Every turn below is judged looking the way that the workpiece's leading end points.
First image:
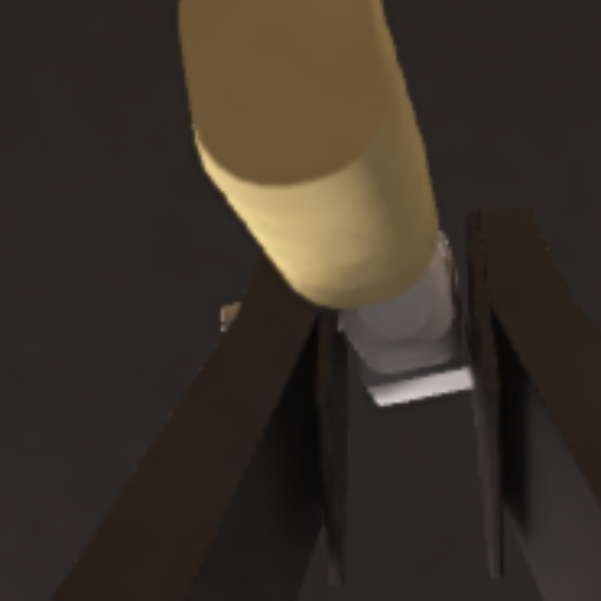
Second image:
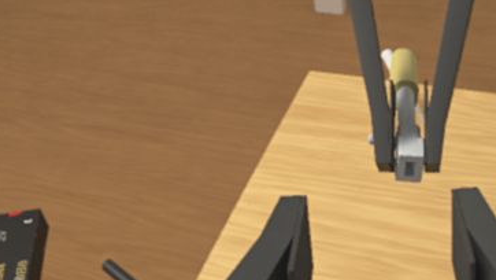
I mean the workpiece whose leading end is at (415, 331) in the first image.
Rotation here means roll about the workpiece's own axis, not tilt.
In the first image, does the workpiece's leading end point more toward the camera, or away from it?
Away
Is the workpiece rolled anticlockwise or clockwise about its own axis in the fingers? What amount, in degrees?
Anticlockwise, 8°
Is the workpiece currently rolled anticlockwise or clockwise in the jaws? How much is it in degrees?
Anticlockwise, 8°
